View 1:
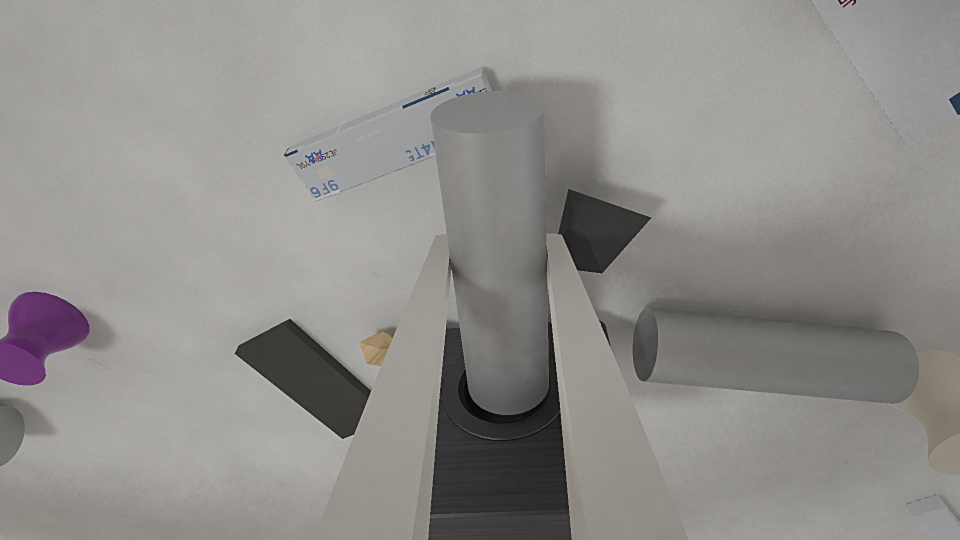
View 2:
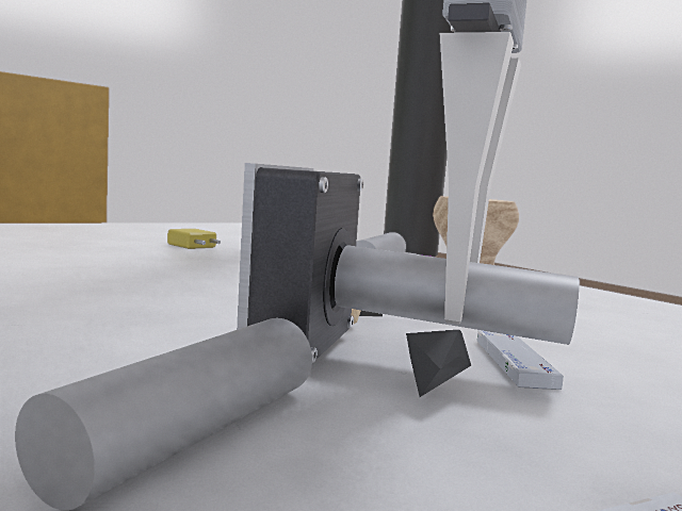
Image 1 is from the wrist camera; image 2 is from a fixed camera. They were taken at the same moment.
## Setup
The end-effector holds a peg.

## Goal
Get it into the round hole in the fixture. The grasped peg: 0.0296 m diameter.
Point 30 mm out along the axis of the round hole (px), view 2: (401, 284)
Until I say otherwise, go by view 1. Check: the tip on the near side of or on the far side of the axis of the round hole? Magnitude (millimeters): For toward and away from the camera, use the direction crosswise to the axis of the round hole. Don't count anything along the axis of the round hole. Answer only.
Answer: Near side, 1.3 mm
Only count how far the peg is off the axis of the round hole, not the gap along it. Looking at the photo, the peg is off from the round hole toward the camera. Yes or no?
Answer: Yes
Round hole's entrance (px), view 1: (504, 385)
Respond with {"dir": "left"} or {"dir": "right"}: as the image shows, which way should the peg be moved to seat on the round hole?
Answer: {"dir": "left"}
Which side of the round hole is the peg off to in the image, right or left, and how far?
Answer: Right, 1.7 mm
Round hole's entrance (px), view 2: (339, 277)
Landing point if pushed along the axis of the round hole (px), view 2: (338, 275)
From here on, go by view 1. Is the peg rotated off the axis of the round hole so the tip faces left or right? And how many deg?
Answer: Left, 1°
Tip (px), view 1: (508, 382)
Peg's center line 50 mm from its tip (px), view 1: (499, 273)
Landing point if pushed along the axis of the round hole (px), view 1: (508, 387)
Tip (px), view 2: (344, 275)
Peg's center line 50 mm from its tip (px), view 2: (449, 291)
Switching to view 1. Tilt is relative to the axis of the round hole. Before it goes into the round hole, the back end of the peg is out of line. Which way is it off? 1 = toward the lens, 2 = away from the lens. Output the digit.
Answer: 2
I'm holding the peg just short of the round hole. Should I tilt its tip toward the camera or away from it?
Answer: Away from the camera.
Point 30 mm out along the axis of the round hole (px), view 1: (496, 326)
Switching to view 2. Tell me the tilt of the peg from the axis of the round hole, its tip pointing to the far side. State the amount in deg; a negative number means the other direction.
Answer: 1
